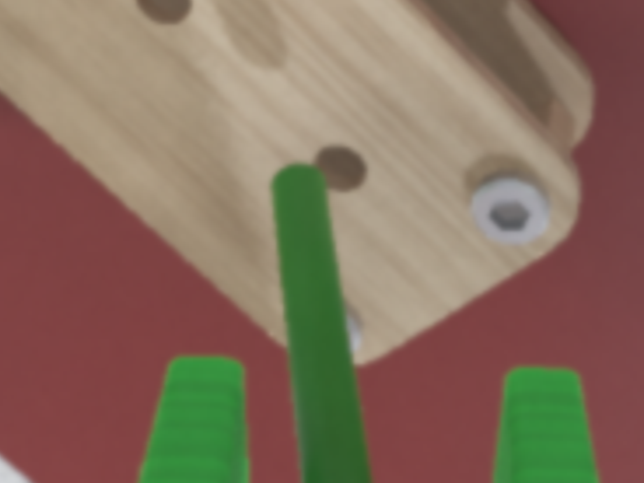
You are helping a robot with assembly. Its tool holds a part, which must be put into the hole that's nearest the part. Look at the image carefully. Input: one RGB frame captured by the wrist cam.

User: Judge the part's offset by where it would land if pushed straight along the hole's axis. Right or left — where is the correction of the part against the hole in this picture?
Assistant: Right

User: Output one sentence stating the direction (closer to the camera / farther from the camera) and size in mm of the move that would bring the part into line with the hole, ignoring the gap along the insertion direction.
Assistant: Move it 3 mm farther from the camera.

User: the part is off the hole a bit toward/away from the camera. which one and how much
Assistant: toward, 3 mm

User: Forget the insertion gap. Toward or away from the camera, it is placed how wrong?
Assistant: Too much toward the camera

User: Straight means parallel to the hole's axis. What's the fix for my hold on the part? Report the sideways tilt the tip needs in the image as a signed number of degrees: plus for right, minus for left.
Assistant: 19°

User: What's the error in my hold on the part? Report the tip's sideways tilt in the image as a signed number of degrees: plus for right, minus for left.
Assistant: -19°
